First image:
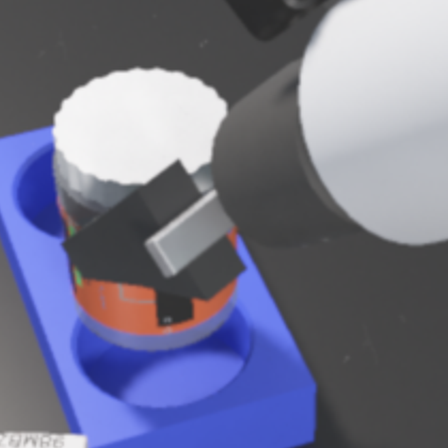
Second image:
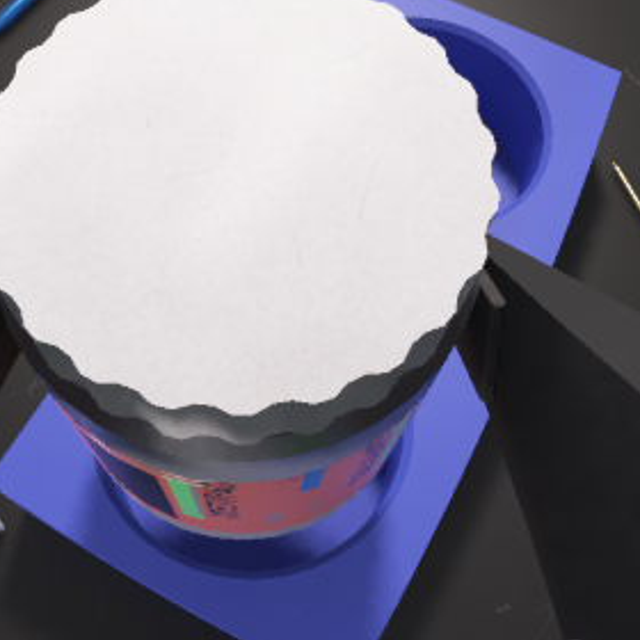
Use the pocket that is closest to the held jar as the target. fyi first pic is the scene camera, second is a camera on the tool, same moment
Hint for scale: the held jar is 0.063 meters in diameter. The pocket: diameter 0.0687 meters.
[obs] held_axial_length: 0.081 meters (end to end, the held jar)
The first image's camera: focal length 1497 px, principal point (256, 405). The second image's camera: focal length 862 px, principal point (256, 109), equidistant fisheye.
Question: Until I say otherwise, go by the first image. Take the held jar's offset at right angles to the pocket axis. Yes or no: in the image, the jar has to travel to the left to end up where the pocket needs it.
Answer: No
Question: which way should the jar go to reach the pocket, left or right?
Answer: right
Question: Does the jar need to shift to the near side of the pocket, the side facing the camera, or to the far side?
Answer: far
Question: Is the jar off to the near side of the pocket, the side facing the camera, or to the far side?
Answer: near
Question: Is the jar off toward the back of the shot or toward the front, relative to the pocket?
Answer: Toward the front
